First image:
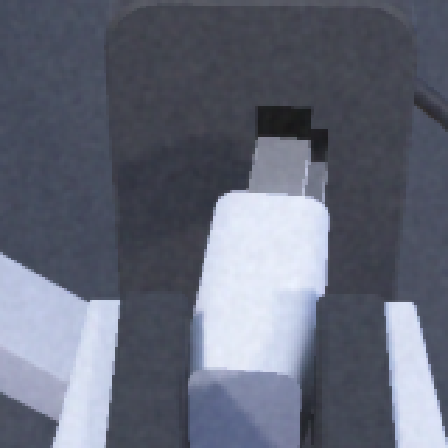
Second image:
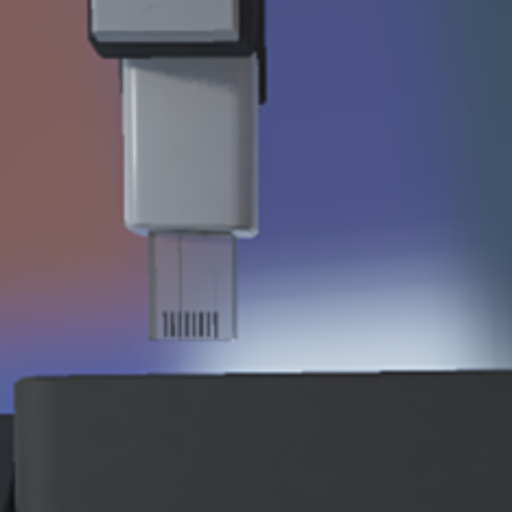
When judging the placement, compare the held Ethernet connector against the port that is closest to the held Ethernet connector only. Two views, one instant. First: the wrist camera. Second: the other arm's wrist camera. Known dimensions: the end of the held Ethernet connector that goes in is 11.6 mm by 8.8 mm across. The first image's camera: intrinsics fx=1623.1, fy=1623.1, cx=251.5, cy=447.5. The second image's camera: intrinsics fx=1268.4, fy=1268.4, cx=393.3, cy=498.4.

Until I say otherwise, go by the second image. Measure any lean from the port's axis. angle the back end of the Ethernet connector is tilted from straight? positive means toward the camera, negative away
+5.9°
